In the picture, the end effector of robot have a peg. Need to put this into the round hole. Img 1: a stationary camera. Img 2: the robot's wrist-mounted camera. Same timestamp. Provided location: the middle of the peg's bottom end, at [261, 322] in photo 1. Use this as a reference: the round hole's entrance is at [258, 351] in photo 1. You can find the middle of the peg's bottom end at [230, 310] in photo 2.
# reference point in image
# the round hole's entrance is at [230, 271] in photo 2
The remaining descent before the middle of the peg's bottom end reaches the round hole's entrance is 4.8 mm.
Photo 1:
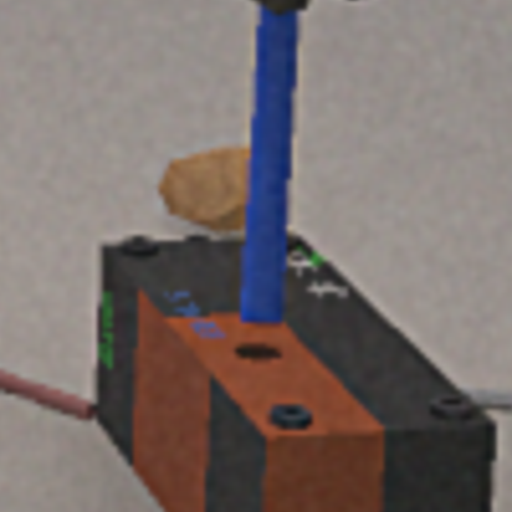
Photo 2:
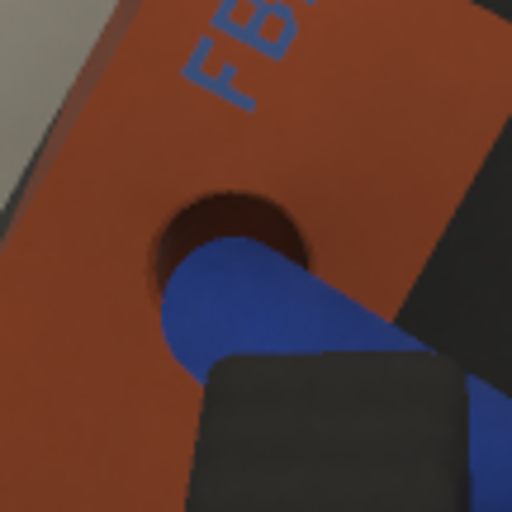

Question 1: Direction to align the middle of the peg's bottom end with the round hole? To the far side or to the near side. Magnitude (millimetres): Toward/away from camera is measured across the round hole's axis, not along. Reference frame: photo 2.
0.3 mm to the far side
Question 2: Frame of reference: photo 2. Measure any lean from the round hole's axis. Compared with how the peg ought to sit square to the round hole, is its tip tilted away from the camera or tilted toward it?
Away from the camera
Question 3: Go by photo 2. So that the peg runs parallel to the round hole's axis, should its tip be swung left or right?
Right
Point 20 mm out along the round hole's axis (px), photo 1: [264, 234]
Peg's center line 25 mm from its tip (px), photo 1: [269, 171]
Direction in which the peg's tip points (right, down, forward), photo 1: [-0.08, 0.98, -0.19]
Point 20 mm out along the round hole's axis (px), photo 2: [176, 465]
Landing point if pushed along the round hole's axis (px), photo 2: [242, 268]
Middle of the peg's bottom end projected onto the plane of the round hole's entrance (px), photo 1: [259, 350]
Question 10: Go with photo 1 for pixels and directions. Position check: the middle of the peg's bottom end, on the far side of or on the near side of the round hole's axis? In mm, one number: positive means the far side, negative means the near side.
0.5
